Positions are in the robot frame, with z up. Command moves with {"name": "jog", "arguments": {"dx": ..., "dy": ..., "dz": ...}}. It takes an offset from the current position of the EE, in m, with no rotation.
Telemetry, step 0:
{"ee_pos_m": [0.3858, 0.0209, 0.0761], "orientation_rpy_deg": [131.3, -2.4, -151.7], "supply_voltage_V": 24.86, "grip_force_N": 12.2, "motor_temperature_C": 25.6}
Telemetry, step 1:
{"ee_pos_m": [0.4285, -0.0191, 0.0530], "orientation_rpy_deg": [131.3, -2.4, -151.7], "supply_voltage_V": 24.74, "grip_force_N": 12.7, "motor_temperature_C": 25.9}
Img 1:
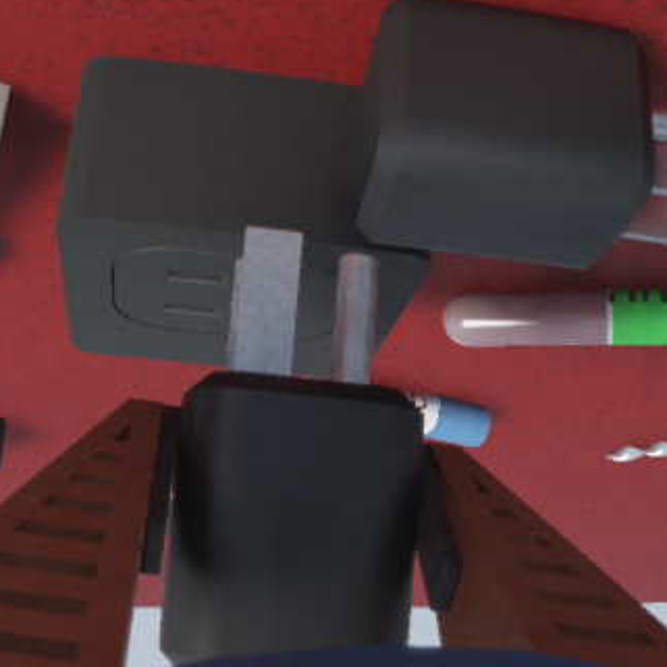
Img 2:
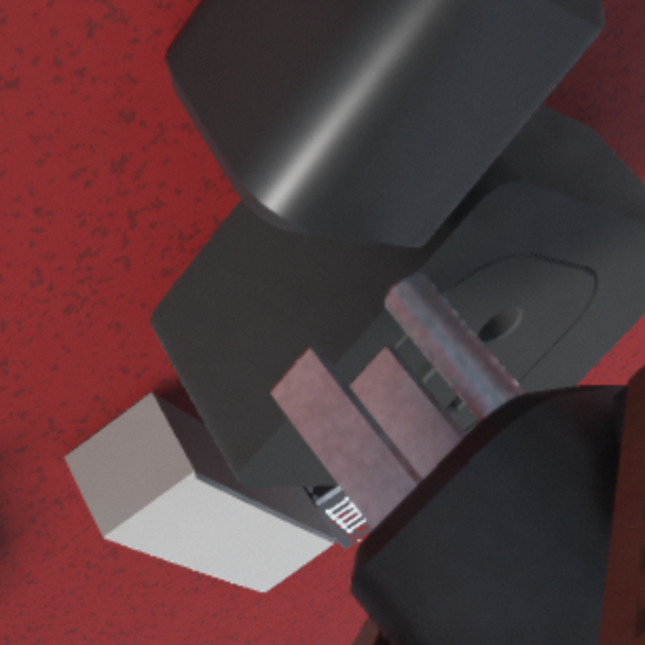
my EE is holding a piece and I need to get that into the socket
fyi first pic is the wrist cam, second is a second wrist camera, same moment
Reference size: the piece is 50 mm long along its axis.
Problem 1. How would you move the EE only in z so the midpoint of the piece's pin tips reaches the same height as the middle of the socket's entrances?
{"name": "jog", "arguments": {"dx": 0.0000, "dy": 0.0000, "dz": -0.0057}}
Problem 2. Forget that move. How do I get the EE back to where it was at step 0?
{"name": "jog", "arguments": {"dx": -0.0427, "dy": 0.0400, "dz": 0.0231}}
